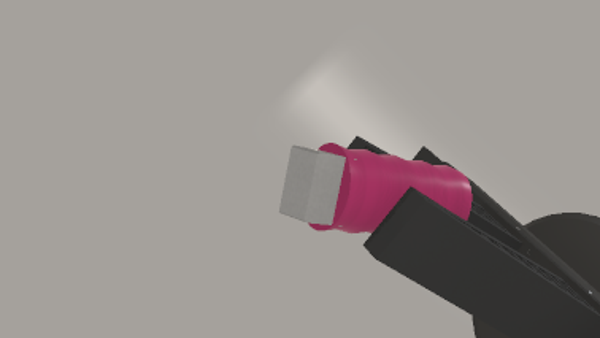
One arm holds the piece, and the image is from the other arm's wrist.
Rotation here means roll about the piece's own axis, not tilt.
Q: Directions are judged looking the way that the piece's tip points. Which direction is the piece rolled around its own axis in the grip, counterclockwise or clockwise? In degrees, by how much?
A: 22° clockwise
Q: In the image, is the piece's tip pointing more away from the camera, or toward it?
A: toward
